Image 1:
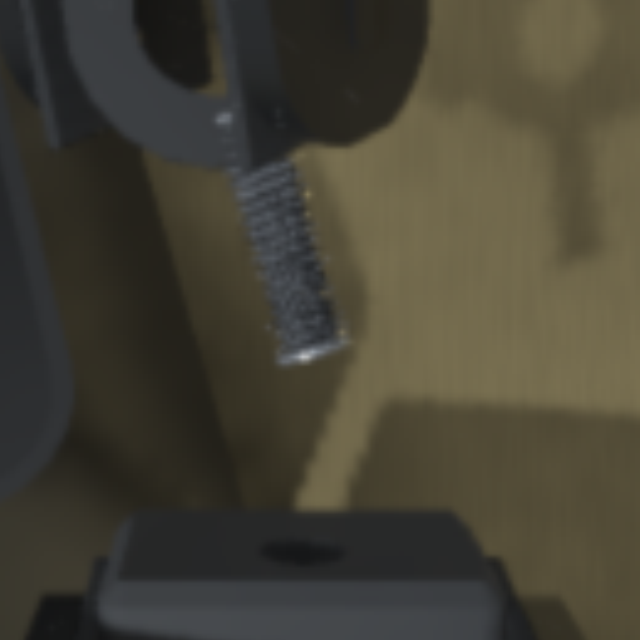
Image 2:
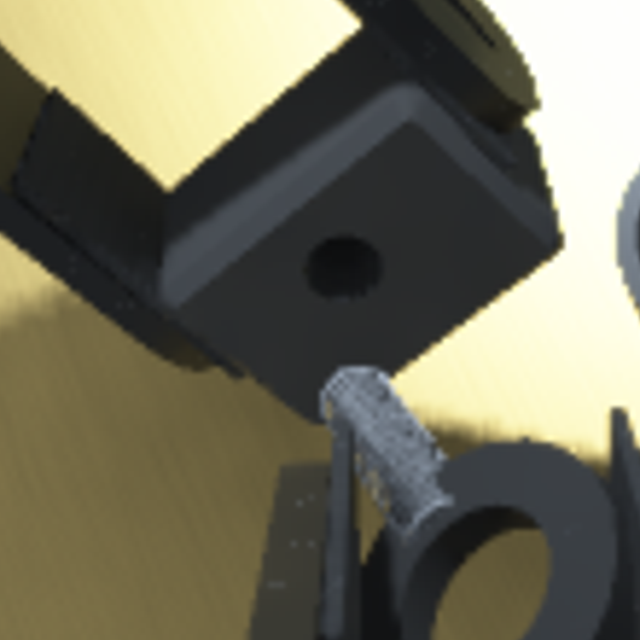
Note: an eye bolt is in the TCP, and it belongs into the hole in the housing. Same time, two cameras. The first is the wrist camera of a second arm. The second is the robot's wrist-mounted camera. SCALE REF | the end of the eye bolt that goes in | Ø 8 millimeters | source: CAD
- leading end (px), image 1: (316,353)
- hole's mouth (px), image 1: (303,551)
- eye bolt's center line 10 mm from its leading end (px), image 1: (287,254)
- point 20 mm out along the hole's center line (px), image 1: (305,355)
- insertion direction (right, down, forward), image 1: [0.00, 0.96, 0.27]
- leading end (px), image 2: (354,396)
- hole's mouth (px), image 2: (344,269)
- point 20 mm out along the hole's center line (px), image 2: (353,383)
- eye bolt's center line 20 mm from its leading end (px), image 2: (429,509)
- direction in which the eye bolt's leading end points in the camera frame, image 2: [-0.37, -0.50, 0.79]
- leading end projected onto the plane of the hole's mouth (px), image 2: (344,281)
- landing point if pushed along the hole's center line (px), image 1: (313,547)
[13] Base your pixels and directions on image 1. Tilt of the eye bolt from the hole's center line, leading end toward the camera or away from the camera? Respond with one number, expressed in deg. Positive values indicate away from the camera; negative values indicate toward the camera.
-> -6.9
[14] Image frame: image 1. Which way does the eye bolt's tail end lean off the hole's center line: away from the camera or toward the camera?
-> away
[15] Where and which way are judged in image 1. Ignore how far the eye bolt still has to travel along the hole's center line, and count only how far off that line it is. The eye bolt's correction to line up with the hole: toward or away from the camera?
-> Toward
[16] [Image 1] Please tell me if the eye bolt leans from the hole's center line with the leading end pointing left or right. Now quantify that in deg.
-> right, 16.8°
